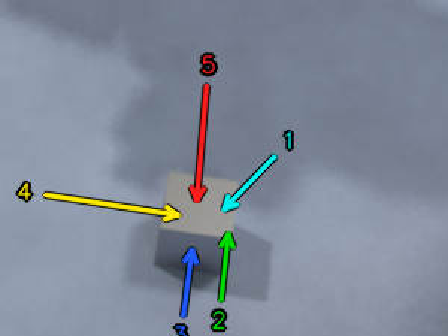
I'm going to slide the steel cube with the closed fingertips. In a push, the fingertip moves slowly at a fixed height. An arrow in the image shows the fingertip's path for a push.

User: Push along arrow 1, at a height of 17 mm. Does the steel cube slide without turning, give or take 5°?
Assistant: No.
